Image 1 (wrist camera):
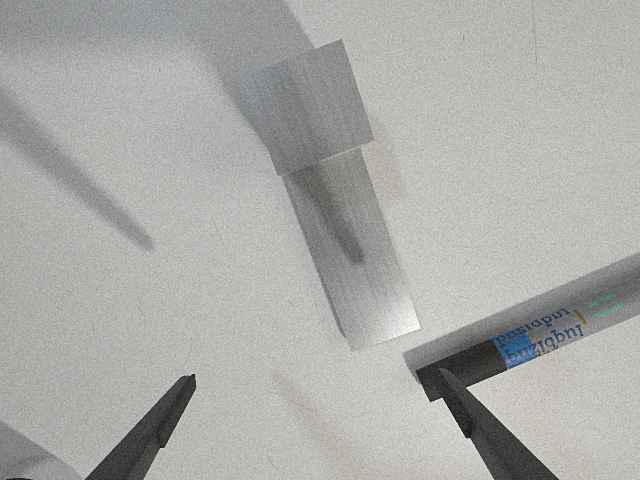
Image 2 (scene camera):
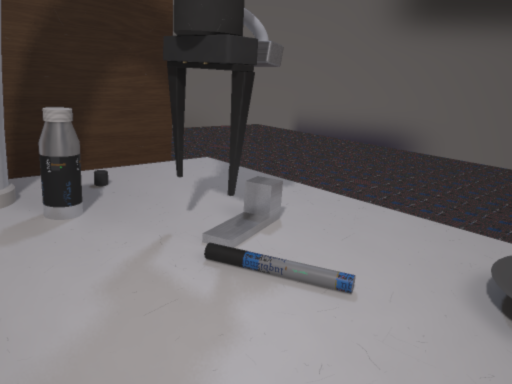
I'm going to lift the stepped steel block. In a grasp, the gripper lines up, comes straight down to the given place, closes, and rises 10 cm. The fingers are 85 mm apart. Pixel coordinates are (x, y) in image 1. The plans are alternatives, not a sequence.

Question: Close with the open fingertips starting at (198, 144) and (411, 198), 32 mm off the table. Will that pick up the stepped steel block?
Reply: No

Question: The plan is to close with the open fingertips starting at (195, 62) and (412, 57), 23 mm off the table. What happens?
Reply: It slips out as the fingers close.
